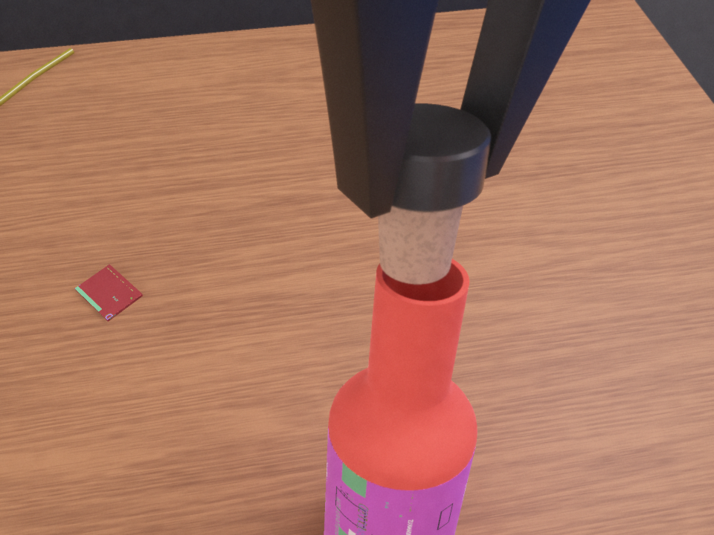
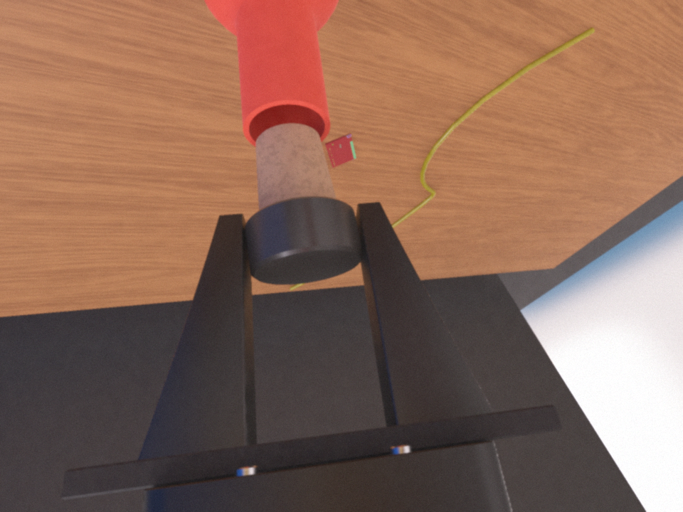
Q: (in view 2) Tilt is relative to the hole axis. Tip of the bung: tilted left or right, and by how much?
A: Left by 3°
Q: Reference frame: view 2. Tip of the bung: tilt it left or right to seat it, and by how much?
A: Right by 3°
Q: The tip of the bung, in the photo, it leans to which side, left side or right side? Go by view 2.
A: left
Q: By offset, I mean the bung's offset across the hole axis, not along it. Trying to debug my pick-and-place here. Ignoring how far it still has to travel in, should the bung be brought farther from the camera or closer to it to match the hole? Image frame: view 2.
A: Closer
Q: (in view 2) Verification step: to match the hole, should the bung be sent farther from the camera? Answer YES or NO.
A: NO
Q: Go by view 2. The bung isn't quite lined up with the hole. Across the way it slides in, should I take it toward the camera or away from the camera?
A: toward
